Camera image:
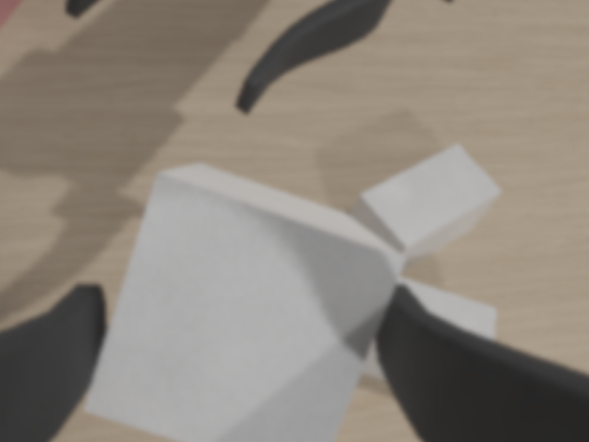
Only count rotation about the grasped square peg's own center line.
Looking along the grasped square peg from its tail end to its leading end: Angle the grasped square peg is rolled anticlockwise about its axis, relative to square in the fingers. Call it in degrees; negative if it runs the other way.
-19
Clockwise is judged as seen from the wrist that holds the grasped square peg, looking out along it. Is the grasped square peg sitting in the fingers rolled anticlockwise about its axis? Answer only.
no
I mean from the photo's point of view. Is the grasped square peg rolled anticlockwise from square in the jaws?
no
